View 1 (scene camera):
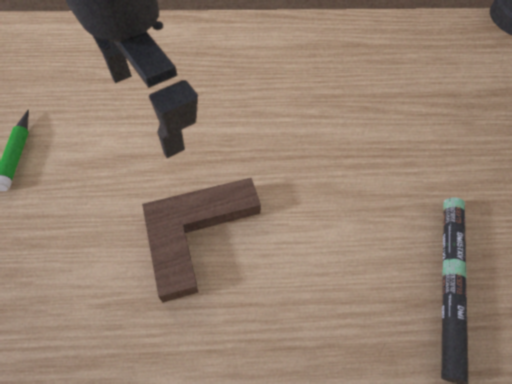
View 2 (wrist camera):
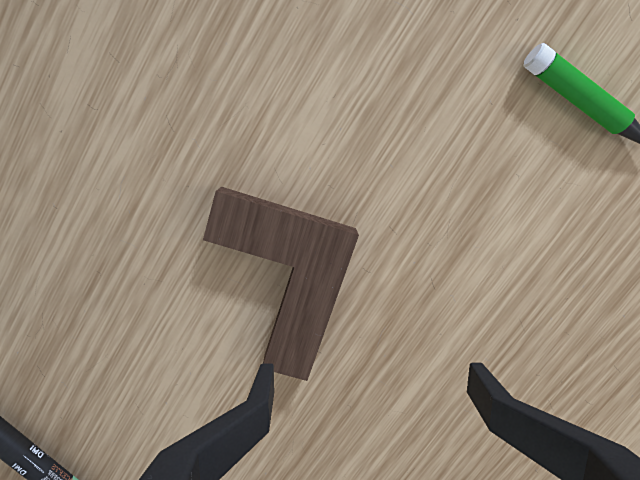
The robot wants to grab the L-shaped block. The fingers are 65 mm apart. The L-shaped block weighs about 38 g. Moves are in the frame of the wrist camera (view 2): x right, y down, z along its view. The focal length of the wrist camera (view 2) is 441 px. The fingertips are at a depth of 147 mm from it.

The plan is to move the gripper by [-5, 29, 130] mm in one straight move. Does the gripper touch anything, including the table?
Yes
